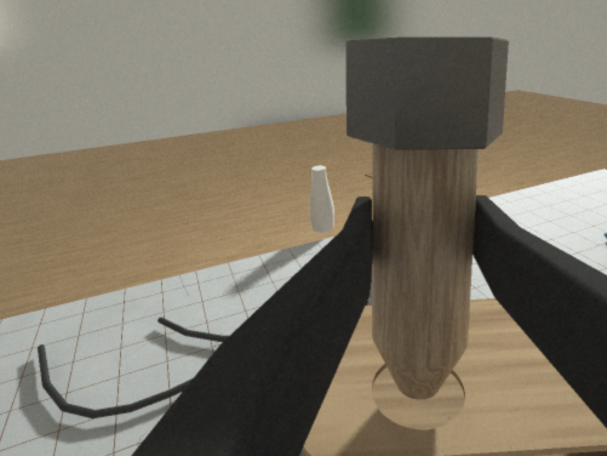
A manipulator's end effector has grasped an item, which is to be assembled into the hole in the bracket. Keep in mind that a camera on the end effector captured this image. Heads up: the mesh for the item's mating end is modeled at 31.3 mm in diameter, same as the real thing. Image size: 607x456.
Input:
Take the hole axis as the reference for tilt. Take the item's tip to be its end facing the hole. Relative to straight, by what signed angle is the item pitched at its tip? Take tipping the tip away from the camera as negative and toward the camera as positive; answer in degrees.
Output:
+5°
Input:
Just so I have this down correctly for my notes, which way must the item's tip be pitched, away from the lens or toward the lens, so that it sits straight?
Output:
Away
